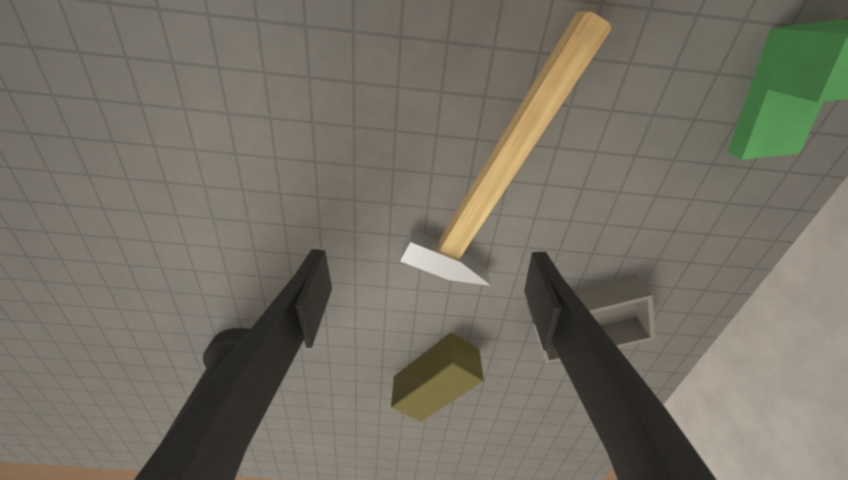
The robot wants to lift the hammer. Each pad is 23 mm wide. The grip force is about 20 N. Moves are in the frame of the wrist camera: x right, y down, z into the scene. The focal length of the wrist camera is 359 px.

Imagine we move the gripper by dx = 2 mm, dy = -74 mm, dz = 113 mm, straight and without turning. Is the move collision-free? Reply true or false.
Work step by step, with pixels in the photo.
Path of the gripper's tip: [428, 270] to [429, 163]
Height above the table: 141 mm to 6 mm
After 126 mm, a finger hits the hammer at [488, 181].
Answer: false

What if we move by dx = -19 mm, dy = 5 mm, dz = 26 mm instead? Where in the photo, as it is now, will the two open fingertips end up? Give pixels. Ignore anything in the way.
[307, 275] and [478, 277]

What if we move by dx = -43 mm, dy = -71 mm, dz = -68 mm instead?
[108, 32] and [441, 32]

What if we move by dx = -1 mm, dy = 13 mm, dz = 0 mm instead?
[326, 297] and [524, 299]

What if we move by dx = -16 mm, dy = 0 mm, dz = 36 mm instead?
[317, 264] and [480, 266]

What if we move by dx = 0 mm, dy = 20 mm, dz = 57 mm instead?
[353, 294] and [501, 296]

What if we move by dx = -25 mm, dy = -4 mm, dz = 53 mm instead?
[311, 256] and [461, 258]

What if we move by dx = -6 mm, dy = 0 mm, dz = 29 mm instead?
[332, 265] and [501, 266]

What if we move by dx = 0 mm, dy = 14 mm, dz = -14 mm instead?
[320, 304] and [536, 306]
